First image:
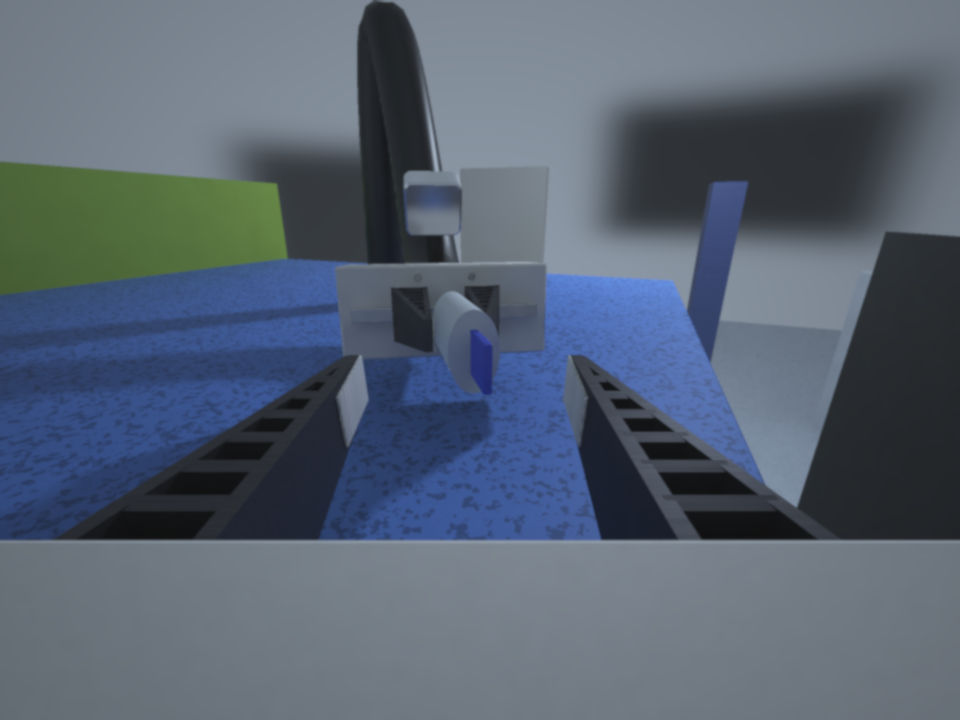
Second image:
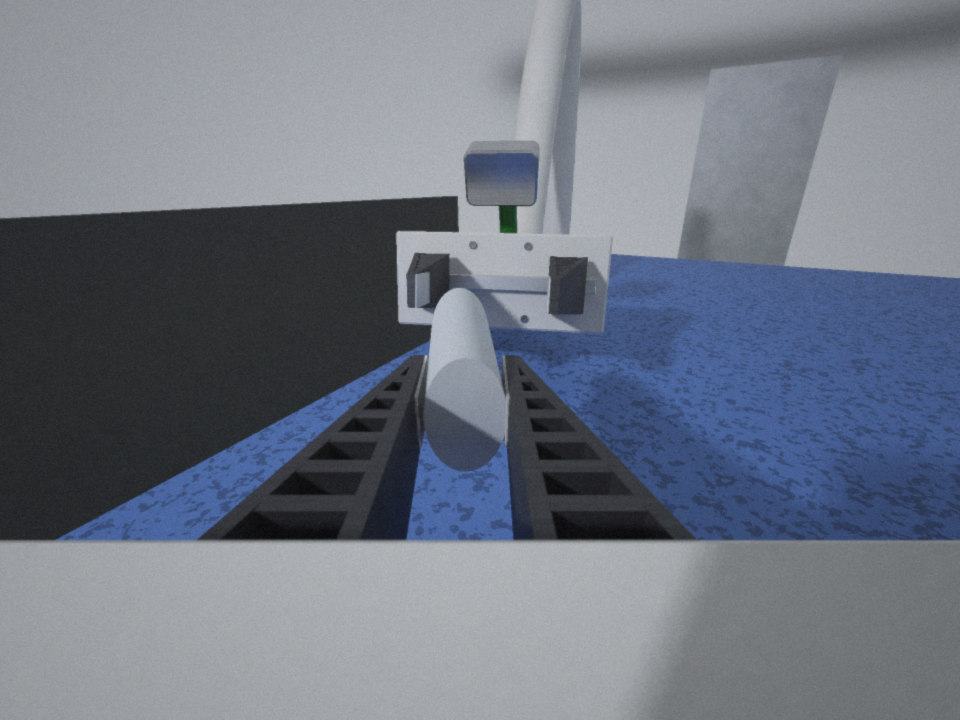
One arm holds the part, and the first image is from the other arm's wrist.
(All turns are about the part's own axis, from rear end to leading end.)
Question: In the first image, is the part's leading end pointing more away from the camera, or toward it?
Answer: toward
